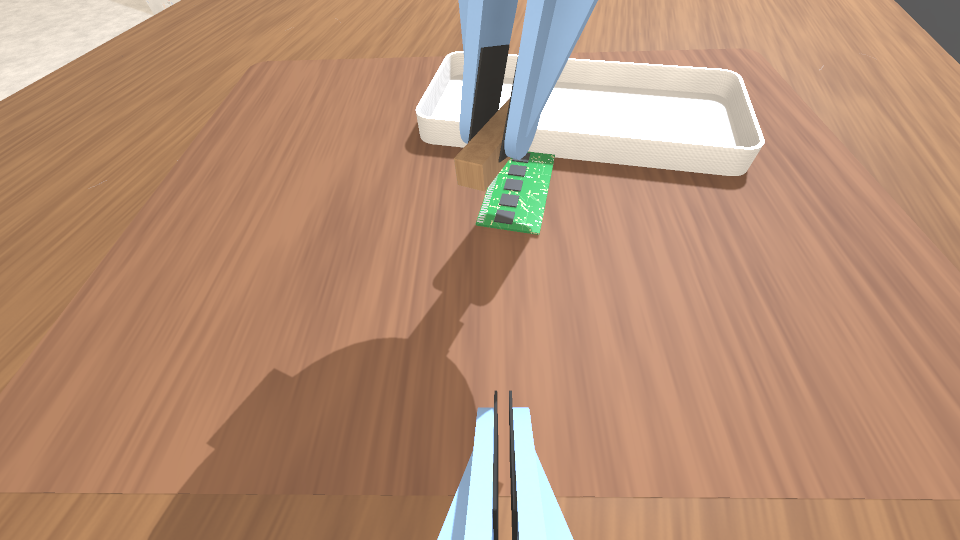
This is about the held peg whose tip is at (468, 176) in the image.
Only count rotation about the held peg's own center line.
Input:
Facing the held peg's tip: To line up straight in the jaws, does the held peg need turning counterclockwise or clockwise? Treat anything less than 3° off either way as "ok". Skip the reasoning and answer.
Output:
clockwise
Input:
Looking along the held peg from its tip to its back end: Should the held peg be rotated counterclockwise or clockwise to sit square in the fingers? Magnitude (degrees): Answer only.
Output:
6.3° clockwise
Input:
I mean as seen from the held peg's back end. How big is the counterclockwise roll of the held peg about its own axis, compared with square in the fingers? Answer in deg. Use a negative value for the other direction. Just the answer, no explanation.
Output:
-6.3
